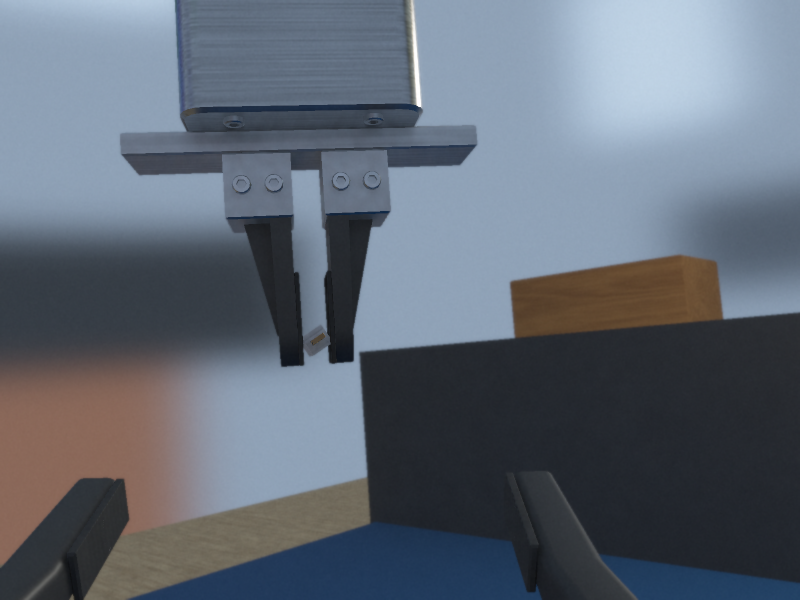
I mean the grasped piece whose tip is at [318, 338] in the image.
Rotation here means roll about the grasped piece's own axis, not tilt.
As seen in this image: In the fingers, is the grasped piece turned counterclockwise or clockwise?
counterclockwise
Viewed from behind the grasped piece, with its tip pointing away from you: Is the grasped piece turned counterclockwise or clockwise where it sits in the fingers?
clockwise
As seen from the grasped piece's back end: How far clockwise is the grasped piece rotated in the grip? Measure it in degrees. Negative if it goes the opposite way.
+31
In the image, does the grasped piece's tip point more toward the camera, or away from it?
toward
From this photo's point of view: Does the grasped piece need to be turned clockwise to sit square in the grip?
yes
